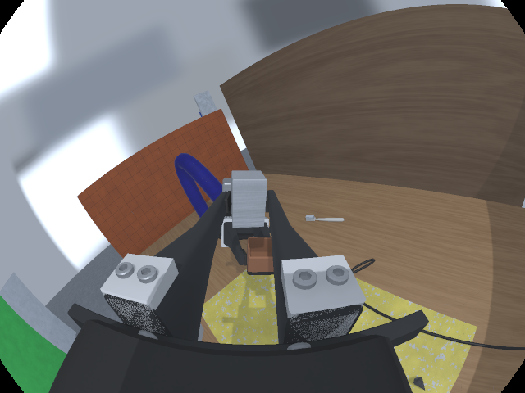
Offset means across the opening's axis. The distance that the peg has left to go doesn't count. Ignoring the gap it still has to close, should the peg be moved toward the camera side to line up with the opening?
No
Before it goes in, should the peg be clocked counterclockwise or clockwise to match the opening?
clockwise
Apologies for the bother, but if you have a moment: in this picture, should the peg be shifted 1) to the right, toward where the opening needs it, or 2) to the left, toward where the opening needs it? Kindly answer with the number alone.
1
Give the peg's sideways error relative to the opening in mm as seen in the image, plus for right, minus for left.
-14.3 mm
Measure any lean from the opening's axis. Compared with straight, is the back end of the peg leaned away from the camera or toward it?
Away from the camera
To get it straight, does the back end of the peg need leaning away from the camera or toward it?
Toward the camera
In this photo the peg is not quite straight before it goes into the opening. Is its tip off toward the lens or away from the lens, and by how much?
Toward the lens, 7°
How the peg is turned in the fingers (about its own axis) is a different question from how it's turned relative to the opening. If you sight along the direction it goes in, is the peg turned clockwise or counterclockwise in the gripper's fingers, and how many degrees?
Counterclockwise, 10 degrees
